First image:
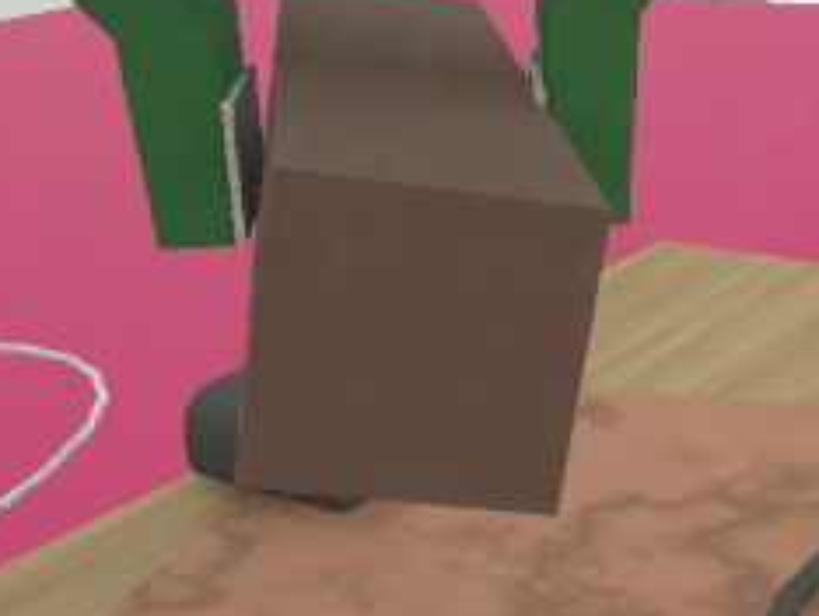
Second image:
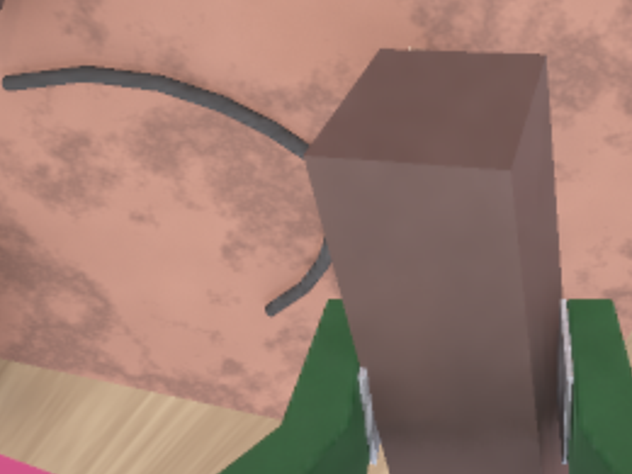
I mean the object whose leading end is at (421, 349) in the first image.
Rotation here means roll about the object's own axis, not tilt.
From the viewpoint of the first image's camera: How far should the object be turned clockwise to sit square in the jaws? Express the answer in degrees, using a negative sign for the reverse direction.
-12
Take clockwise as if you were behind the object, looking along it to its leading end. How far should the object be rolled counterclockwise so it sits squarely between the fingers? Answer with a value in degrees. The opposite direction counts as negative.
-12
